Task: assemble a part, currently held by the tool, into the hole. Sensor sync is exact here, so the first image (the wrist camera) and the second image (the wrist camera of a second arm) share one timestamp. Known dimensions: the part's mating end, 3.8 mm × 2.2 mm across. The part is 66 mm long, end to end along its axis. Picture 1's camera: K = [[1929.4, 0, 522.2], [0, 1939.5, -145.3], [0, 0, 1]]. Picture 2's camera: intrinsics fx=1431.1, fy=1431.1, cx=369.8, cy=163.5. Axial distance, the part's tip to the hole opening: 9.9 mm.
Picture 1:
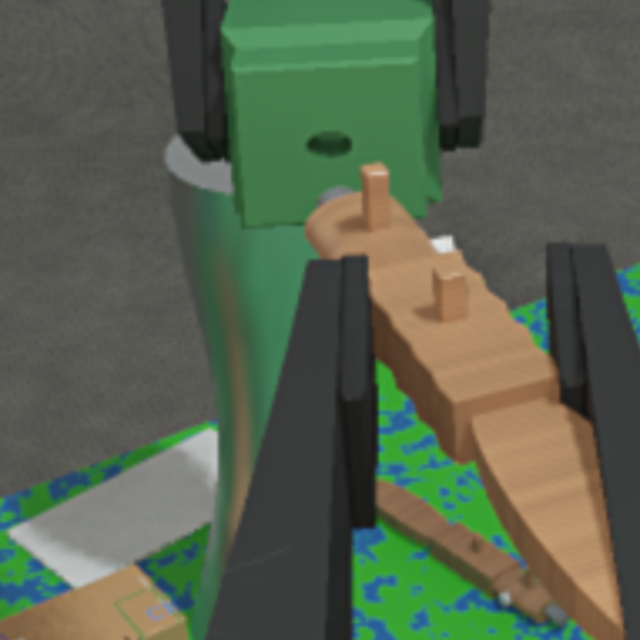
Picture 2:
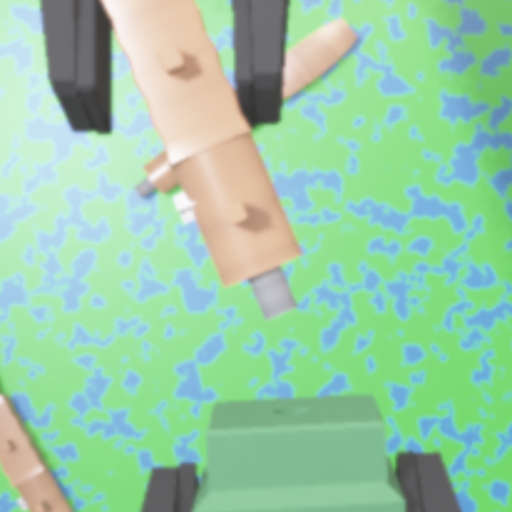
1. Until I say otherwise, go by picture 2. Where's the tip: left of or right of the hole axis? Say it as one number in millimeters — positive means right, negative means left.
-0.9

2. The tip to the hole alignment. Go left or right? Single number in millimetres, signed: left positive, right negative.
-0.9

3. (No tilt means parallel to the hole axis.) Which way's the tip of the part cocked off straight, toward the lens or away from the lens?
Toward

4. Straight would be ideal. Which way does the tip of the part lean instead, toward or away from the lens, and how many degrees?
Toward the lens, 4°

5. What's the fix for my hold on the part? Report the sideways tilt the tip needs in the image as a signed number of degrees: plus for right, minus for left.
-21°

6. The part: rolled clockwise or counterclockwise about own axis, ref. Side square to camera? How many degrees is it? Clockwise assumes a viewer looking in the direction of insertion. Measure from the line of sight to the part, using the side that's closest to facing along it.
Can't tell exactly from this view: somewhere between 21° clockwise and 11° counterclockwise. I'd look again from closer, or from another side.

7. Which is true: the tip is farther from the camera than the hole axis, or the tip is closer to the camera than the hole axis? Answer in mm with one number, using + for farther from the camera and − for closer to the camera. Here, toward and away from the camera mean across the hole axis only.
1.4
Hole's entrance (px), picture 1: (329, 145)
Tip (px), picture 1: (335, 198)
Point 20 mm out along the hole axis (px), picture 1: (318, 230)
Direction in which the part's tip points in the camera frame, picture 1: [-0.40, -0.24, 0.88]
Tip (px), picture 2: (281, 314)
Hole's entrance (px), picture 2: (294, 410)
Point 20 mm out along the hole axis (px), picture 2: (286, 217)
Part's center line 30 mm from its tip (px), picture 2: (169, 49)
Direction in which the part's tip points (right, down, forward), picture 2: [0.39, 0.92, -0.02]
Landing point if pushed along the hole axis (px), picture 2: (285, 408)
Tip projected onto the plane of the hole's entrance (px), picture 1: (340, 158)
